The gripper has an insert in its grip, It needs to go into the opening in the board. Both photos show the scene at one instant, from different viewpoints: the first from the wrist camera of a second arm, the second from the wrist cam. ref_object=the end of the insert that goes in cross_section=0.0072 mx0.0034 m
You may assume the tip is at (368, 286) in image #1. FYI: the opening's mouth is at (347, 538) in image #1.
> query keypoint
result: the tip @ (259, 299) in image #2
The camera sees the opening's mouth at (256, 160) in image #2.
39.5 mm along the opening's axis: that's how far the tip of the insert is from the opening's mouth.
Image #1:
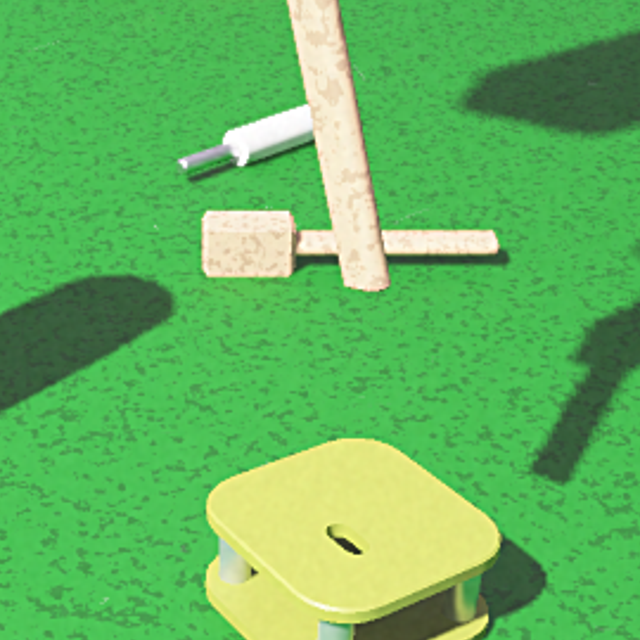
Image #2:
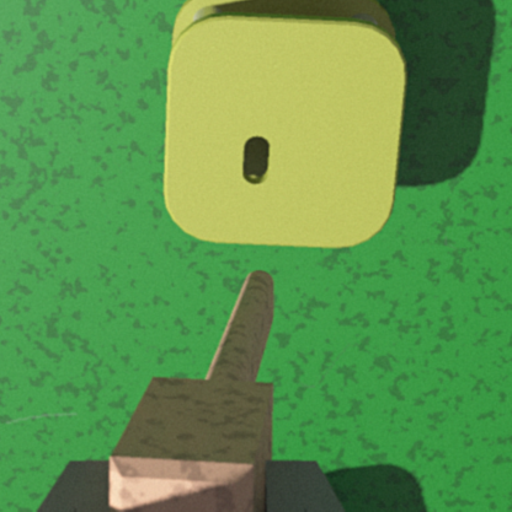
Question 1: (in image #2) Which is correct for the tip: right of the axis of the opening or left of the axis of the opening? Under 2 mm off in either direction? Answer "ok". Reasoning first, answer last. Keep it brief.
Tip at (259, 299), opening at (256, 160)
Gap along the axis ≈ 39.5 mm
Pushed straight in, it lands at (255, 159)
Its miss has a component of 1.3 px left
Scale that way ≈ 6.85 px/mm
Offset = 1.3 / 6.85 = 0.2 mm
Answer: ok
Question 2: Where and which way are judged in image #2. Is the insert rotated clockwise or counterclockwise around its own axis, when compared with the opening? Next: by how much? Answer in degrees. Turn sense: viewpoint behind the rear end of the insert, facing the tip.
Counterclockwise, 3°
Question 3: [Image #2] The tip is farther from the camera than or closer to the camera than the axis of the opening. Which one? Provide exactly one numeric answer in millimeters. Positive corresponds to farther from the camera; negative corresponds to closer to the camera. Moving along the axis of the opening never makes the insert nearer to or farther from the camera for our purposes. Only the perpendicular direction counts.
-0.1
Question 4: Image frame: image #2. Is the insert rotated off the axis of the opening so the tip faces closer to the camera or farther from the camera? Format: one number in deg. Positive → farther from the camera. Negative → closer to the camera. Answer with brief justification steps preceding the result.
If it were straight, the insert would be seen about 31° from end-on
It's seen about 16° from end-on
Its rear end leans 31 - 16 = 15° closer to the camera, so its tip points farther from the camera
Answer: +15
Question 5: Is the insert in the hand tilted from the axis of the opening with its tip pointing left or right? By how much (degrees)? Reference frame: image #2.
Right, 6°
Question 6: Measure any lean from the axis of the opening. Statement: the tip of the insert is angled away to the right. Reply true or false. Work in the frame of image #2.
true
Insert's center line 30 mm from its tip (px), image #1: (321, 44)
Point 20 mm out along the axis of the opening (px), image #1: (358, 418)
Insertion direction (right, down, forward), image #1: [0.00, 0.81, 0.59]
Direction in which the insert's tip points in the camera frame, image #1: [0.24, 0.86, 0.44]
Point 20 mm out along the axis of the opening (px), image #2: (258, 223)
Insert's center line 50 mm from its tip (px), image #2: (201, 468)
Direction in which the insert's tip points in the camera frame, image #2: [0.11, -0.07, 0.99]
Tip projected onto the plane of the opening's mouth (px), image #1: (346, 538)
